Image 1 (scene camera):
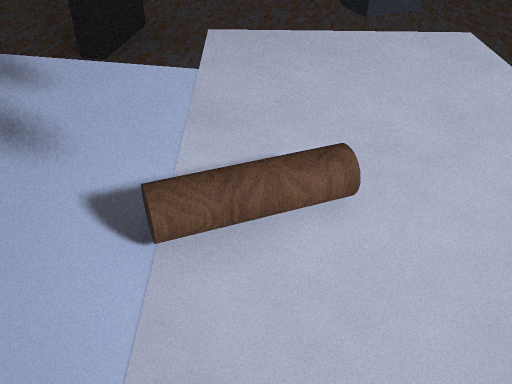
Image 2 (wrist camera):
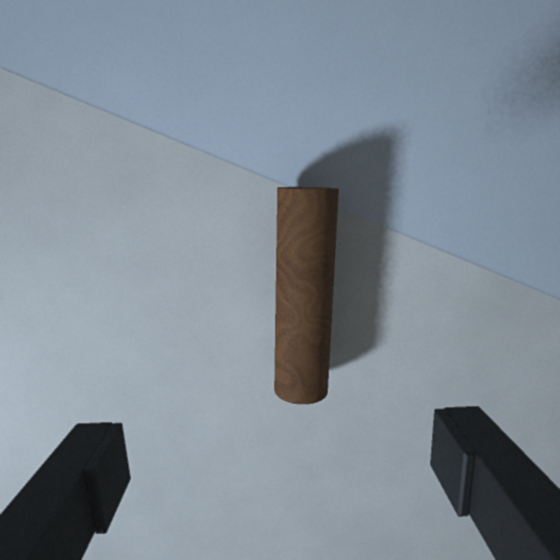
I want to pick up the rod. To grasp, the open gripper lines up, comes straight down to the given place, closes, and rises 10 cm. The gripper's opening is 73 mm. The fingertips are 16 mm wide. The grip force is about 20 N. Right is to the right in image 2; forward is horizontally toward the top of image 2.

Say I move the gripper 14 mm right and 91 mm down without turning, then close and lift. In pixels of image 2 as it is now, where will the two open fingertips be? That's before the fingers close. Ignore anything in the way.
(224, 317) and (384, 311)

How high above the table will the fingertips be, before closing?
15 mm

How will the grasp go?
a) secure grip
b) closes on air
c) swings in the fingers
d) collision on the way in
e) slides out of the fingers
a
